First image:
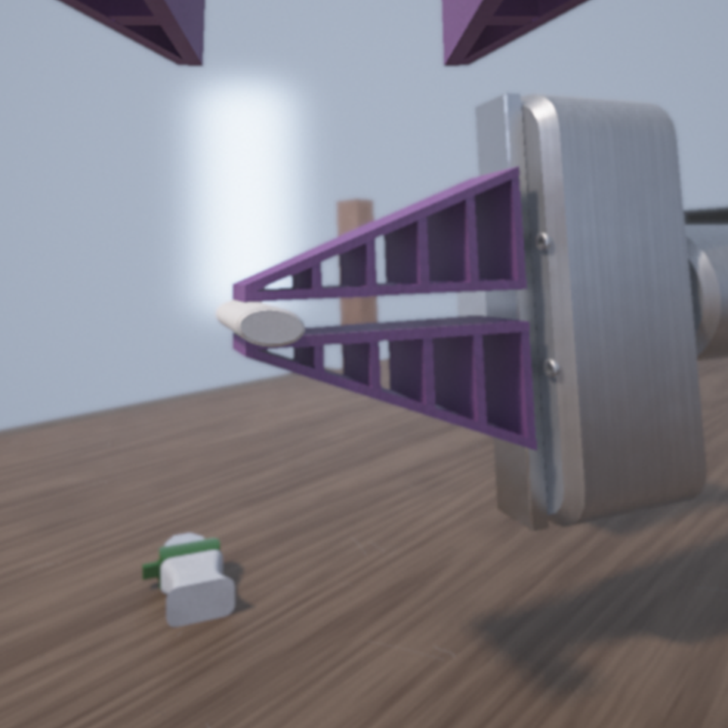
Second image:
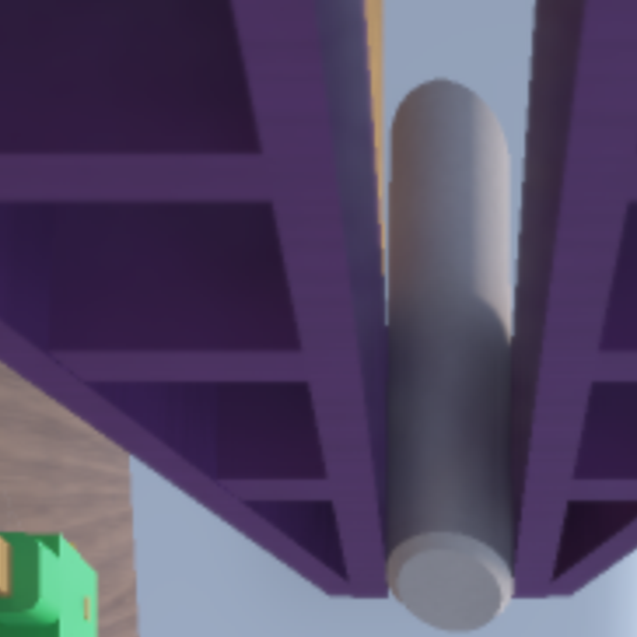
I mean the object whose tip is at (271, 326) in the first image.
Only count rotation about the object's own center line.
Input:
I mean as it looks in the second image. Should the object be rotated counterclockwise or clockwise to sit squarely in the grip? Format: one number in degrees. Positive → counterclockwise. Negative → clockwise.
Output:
-7

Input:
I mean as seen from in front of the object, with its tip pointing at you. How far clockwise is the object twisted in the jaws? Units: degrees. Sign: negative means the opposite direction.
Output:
+7

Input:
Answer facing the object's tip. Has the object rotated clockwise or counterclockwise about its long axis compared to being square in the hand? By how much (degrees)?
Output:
clockwise, 7°

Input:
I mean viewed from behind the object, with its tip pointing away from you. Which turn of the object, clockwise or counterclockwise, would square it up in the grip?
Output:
clockwise

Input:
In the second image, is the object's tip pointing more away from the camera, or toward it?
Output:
away
